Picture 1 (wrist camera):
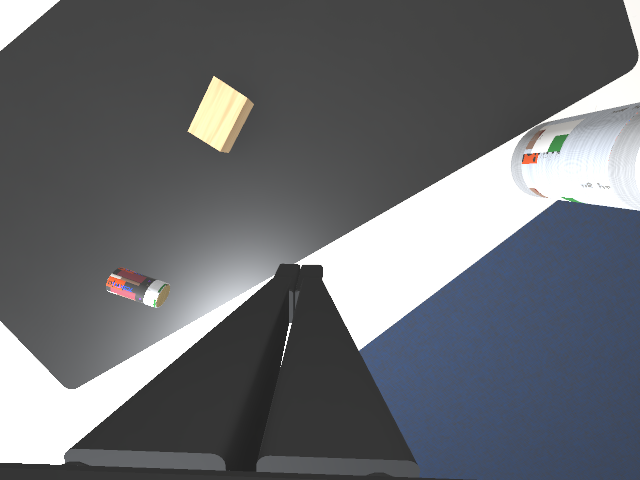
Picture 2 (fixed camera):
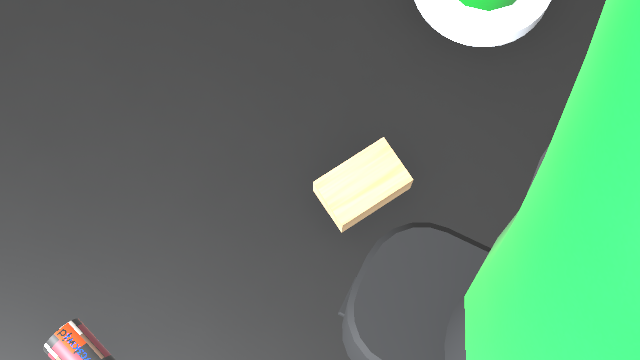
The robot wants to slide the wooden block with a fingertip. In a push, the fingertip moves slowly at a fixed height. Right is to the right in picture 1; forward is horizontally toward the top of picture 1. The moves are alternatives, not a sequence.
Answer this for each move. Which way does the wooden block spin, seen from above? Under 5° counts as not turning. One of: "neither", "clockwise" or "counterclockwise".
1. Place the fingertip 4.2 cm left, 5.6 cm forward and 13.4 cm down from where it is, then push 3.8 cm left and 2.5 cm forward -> clockwise
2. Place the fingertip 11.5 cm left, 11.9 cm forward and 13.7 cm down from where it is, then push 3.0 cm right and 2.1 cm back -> neither
